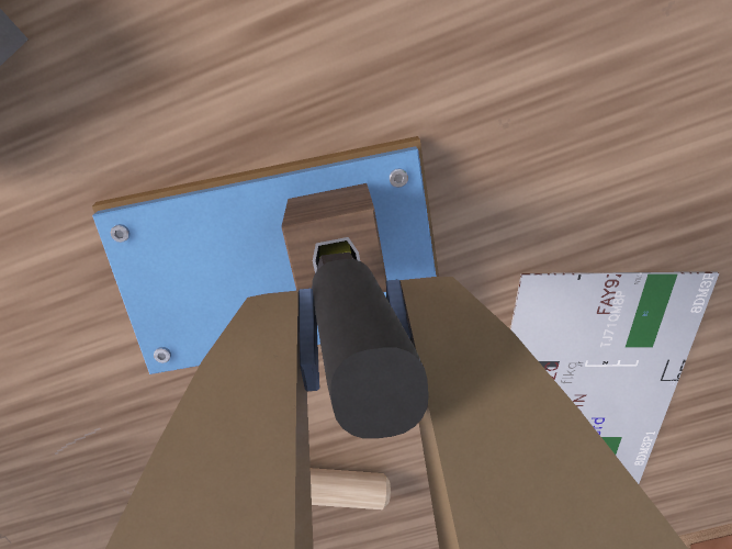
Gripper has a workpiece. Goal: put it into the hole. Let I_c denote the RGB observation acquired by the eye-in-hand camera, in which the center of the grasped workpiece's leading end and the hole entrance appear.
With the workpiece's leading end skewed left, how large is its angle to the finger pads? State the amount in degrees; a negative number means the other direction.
5
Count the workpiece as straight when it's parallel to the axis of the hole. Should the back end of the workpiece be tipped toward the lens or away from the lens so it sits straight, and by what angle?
Away from the lens, 6°
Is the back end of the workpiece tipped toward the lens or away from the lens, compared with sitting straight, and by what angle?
Toward the lens, 6°
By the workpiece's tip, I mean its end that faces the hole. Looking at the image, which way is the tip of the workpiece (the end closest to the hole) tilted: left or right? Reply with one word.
left
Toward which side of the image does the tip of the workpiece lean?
Left
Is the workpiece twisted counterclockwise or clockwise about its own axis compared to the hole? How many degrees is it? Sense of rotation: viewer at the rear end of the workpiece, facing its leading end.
Clockwise, 5 degrees
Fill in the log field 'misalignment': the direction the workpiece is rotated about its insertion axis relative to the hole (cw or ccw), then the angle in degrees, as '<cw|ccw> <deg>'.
cw 5
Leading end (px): (337, 271)
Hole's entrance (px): (336, 260)
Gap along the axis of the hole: 6.7 mm
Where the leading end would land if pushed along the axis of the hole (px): (336, 259)
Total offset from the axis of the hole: 0.2 mm
